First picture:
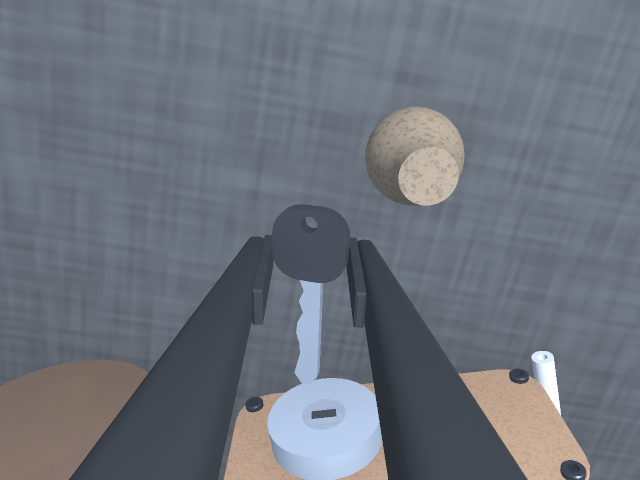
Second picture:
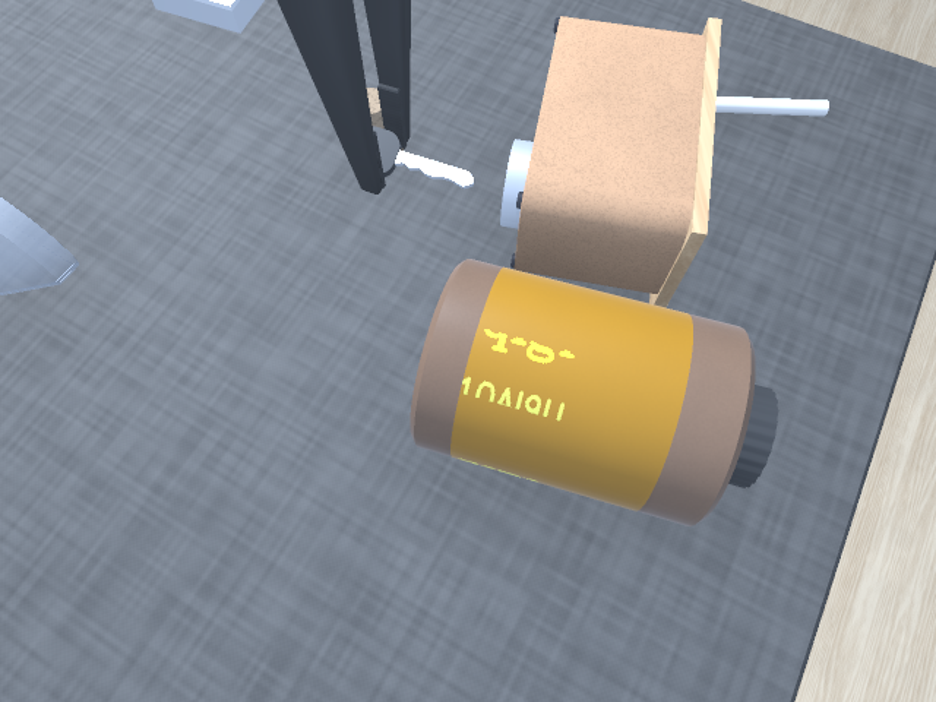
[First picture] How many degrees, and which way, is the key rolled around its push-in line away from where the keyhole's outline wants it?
15.7° clockwise.
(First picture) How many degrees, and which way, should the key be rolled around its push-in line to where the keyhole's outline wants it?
15.7° counterclockwise.
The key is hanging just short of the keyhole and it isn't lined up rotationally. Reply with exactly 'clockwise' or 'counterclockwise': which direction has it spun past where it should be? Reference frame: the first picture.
clockwise
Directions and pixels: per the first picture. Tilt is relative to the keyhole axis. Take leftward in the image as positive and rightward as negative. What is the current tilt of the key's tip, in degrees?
9.2°
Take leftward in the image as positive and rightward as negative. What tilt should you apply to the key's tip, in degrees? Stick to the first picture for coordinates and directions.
-9.2°
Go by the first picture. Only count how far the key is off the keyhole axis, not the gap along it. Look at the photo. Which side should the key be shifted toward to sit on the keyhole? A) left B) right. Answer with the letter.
B
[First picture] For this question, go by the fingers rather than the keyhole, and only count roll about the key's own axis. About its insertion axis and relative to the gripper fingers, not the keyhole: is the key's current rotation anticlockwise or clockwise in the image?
clockwise
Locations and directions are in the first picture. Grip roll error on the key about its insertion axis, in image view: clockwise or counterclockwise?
clockwise
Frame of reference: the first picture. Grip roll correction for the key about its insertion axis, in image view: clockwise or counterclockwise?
counterclockwise
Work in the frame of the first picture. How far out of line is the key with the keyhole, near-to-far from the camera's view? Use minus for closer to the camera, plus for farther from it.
-0.8 mm
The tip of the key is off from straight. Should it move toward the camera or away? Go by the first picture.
toward
